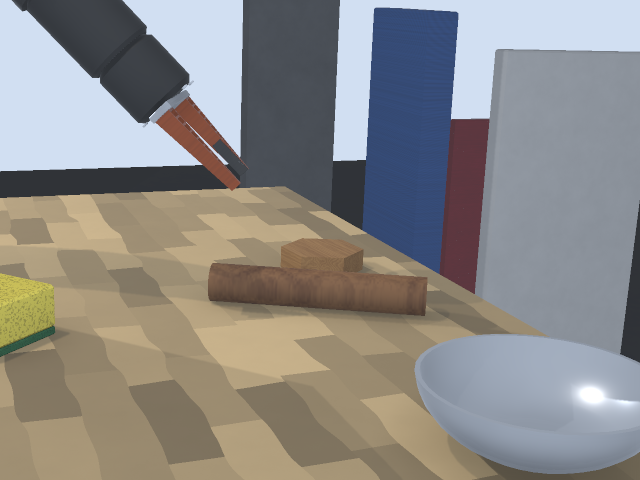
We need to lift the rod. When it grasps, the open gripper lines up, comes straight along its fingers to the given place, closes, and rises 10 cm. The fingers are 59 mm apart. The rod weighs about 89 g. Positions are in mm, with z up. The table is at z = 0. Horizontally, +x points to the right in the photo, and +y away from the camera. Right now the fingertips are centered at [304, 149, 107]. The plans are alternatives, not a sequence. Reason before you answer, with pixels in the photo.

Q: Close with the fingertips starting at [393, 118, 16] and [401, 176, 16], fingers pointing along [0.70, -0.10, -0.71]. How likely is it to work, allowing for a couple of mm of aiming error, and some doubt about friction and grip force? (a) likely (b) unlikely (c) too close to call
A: Open fingertips: [345, 301] and [353, 281]
Their height above the table: 16 mm
Way in: clear.
The fingers overlap it by 27 mm from their tips.
Width at the pads: 31 mm
Once gripped, the pads press on it head-on.
Weight: about 89 g
Center of mass: [317, 289]
The pads can hold that.
Answer: a

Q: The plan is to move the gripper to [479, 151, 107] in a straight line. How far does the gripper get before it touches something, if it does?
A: Path of the gripper's tip: [240, 179] to [455, 187]
Height above the table: 107 mm to 107 mm
Nothing is in the way.
Answer: All the way
